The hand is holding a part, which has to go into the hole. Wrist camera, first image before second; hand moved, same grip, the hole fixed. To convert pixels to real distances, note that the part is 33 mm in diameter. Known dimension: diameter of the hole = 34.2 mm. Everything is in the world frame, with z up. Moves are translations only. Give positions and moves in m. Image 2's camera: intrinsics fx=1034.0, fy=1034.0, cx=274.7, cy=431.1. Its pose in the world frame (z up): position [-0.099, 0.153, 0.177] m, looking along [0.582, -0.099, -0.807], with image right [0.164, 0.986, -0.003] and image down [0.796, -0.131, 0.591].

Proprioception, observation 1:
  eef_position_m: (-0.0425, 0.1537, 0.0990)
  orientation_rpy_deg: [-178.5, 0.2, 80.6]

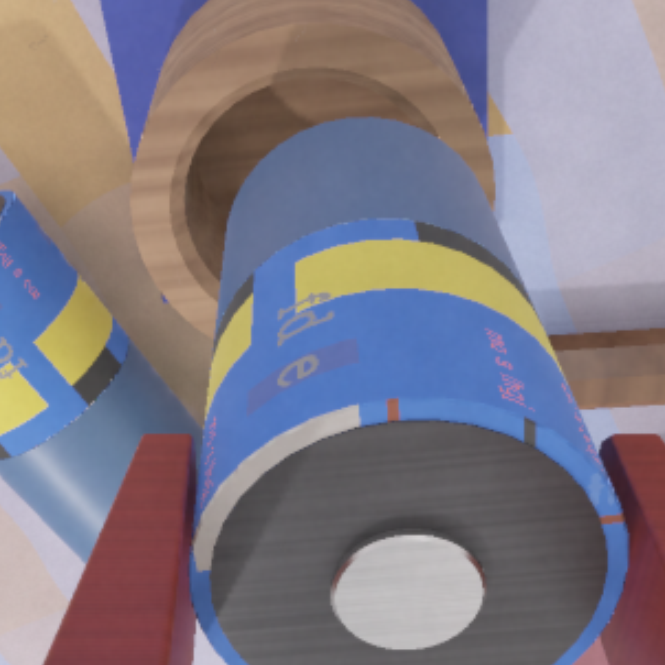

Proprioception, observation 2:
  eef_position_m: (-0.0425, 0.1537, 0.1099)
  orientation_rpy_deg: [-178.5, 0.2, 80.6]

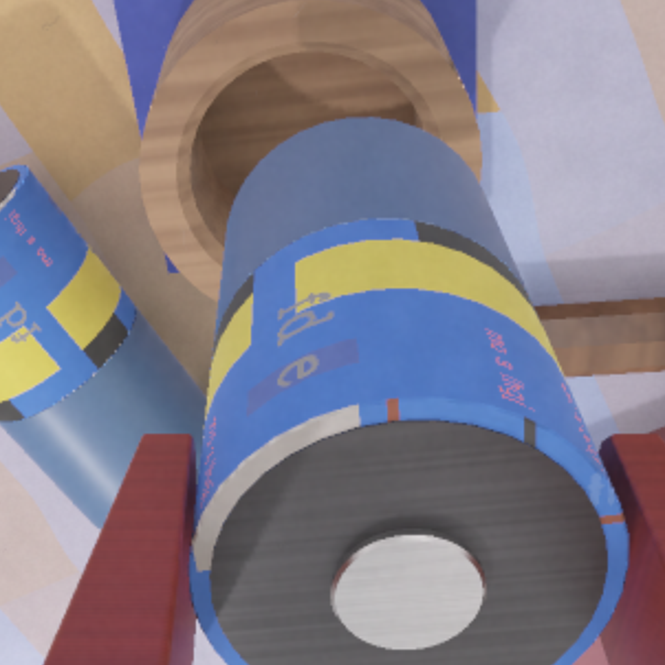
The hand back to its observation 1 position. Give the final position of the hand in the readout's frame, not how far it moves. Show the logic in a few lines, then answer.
Now at (-0.0425, 0.1537, 0.1099)
Move by (0.0000, 0.0000, -0.0109)
x: -0.0425 + 0.0000 = -0.0425
y: 0.1537 + 0.0000 = 0.1537
z: 0.1099 - 0.0109 = 0.0990
Answer: (-0.0425, 0.1537, 0.0990)
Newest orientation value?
[-178.5, 0.2, 80.6]
